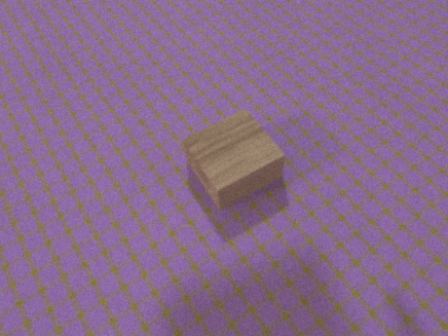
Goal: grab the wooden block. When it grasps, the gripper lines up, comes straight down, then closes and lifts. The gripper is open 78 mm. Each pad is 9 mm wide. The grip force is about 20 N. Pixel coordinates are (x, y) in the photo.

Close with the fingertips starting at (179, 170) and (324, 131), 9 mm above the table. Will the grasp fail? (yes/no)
no
